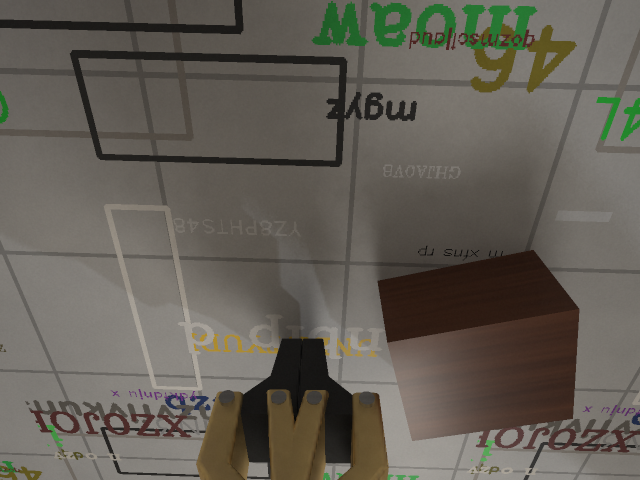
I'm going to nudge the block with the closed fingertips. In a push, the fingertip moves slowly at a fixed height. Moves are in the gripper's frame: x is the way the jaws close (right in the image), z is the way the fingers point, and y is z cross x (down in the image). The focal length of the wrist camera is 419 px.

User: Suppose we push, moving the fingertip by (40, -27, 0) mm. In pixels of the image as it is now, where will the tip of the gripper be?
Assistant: (424, 304)

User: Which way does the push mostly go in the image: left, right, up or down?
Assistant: right

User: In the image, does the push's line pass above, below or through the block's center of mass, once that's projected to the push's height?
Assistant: Above it

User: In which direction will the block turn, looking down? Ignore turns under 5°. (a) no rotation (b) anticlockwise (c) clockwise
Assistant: c
